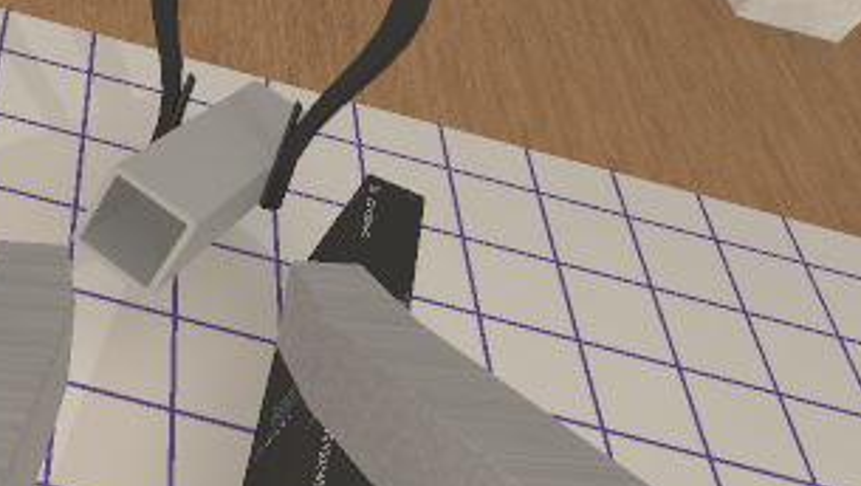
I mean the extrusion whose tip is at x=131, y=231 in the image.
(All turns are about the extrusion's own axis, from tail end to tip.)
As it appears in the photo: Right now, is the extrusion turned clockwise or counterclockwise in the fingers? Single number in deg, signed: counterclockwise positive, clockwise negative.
-19
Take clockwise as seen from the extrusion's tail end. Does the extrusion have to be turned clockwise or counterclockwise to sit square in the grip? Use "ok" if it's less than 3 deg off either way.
Clockwise
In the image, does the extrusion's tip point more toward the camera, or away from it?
Toward
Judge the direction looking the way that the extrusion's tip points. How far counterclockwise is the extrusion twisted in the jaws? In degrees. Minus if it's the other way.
19
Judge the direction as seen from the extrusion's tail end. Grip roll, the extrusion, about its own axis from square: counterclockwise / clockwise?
Counterclockwise
